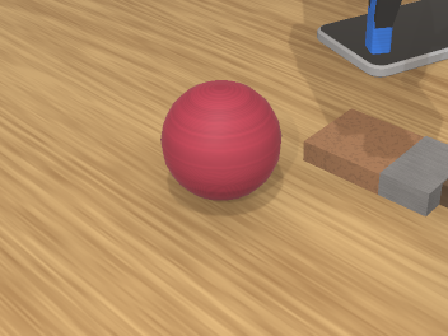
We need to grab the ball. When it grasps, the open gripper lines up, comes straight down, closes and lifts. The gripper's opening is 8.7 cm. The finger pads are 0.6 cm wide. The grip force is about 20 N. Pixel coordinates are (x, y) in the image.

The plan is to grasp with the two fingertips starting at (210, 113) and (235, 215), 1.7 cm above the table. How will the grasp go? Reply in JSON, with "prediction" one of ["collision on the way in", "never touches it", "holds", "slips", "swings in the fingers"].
{"prediction": "holds"}
